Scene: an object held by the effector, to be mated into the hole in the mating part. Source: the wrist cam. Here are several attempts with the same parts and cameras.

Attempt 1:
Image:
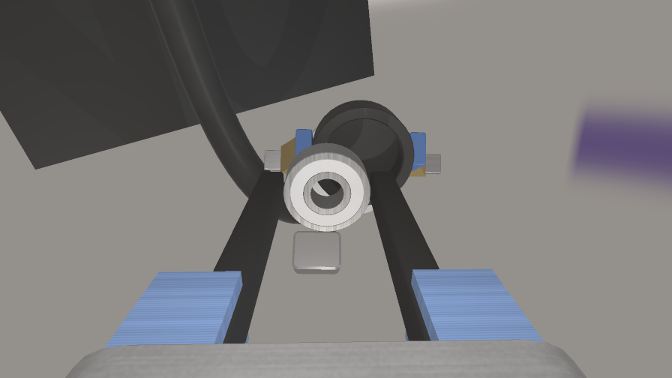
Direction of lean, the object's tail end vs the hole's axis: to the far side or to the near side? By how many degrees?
1.4° to the far side

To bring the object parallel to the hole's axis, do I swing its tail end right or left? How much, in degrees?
0.7° left

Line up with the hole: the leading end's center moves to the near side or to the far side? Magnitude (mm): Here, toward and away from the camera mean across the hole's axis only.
6.8 mm to the near side
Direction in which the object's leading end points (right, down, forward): [-0.04, -0.41, 0.91]

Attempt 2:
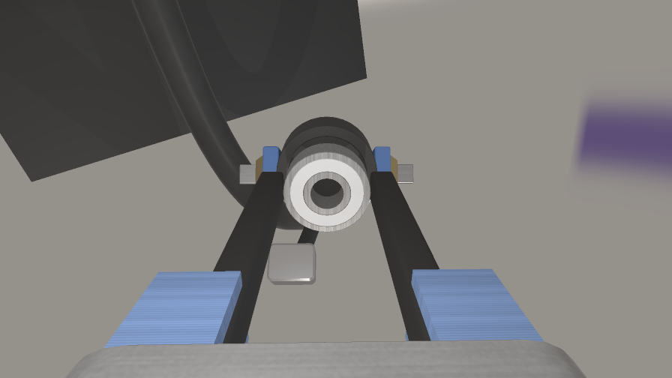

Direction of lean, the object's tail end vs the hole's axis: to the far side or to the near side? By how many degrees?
0.0°

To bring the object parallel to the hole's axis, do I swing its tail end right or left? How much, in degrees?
0.0°

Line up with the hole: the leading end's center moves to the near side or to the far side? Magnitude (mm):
0.0 mm
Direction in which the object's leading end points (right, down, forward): [-0.02, -0.39, 0.92]

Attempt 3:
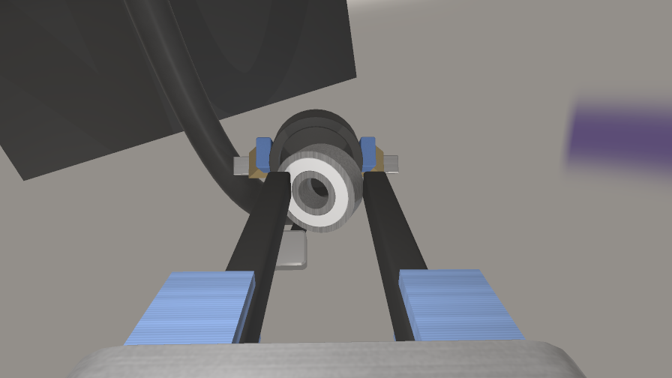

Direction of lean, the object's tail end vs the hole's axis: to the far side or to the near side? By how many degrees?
1.2° to the near side

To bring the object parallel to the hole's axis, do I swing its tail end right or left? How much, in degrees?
23.9° right

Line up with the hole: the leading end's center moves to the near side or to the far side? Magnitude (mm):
1.7 mm to the near side
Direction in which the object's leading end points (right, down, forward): [0.36, -0.35, 0.87]

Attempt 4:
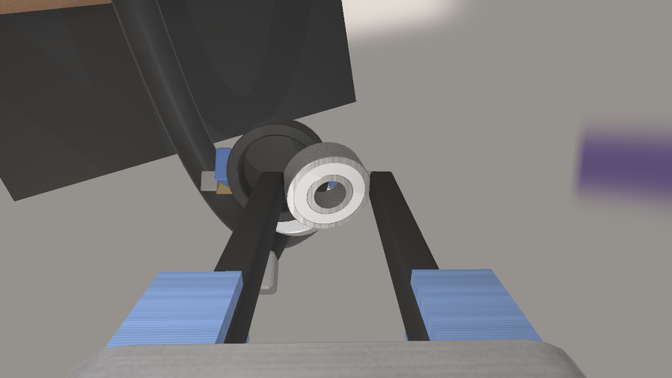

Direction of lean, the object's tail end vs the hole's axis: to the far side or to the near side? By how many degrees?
11.8° to the far side

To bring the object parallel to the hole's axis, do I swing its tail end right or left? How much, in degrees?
16.4° left

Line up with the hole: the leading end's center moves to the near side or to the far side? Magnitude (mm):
7.0 mm to the far side
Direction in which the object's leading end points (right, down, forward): [-0.24, -0.55, 0.80]
